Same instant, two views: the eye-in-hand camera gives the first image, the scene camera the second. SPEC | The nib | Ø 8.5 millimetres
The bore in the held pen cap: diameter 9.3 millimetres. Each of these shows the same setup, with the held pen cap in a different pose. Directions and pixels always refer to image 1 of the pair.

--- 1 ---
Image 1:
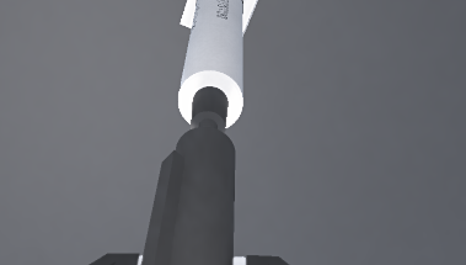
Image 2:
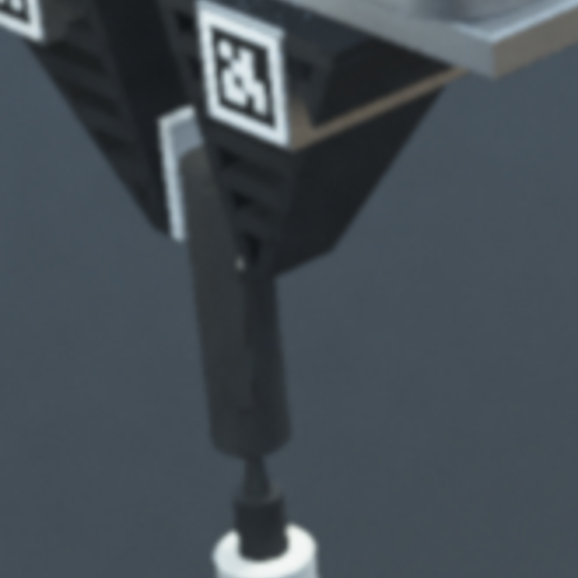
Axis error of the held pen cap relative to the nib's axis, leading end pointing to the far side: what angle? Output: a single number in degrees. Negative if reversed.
0
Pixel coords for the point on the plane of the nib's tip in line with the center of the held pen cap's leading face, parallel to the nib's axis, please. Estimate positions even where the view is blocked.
(206, 145)
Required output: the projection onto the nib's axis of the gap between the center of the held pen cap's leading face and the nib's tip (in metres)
0.0027

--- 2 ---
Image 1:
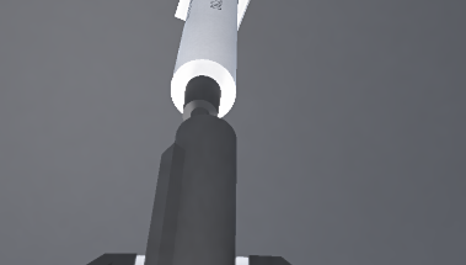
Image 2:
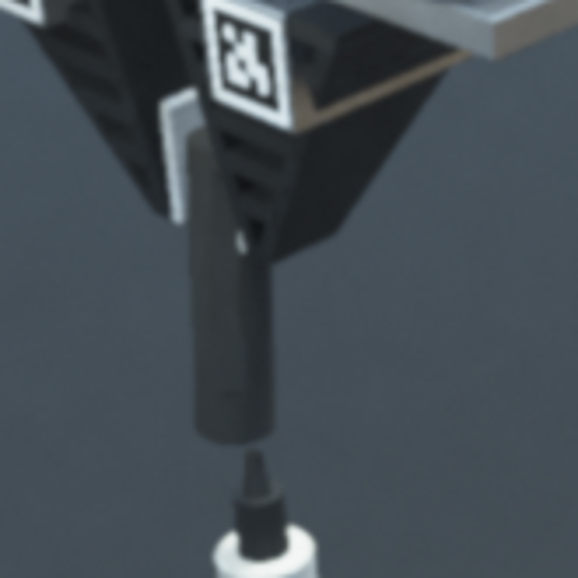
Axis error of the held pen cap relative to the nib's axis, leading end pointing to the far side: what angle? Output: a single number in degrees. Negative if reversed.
-5
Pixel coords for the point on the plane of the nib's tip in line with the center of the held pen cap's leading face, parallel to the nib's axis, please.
(207, 127)
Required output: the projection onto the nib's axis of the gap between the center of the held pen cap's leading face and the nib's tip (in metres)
0.0045
